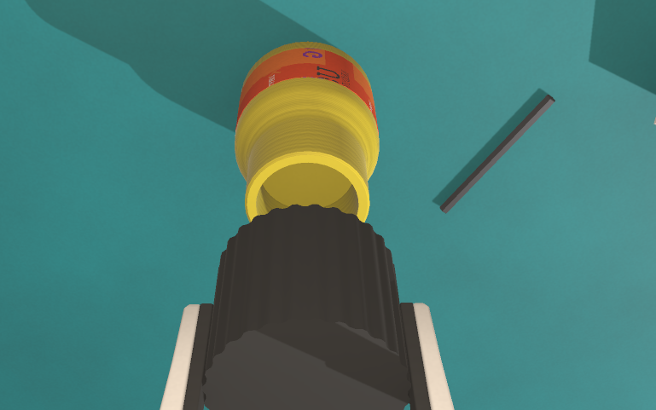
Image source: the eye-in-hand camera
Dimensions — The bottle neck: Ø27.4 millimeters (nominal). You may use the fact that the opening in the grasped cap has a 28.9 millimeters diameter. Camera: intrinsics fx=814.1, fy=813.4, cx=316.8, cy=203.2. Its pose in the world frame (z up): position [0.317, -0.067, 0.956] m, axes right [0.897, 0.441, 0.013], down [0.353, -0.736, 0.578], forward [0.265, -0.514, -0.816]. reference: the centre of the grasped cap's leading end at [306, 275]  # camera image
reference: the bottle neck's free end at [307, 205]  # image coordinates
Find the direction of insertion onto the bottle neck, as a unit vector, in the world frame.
[0.00, 0.00, -1.00]
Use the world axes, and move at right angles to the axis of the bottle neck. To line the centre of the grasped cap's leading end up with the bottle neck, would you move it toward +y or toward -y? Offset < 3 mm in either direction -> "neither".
neither
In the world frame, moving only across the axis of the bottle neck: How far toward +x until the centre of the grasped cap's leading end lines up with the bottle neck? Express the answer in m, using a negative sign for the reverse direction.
+0.0004
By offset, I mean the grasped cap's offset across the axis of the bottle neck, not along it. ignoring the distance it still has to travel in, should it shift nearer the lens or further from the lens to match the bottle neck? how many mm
further from the lens, 0.6 mm
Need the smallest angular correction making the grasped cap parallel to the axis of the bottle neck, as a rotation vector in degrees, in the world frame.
[0, 0, 0]
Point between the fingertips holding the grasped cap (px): [306, 313]
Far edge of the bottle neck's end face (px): [307, 252]
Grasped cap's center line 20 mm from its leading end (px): [306, 350]
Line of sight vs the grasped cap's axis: 40°
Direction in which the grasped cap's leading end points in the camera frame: [-0.01, -0.58, 0.82]
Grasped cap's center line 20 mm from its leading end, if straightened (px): [306, 350]
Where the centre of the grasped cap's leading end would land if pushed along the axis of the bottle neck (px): [306, 203]
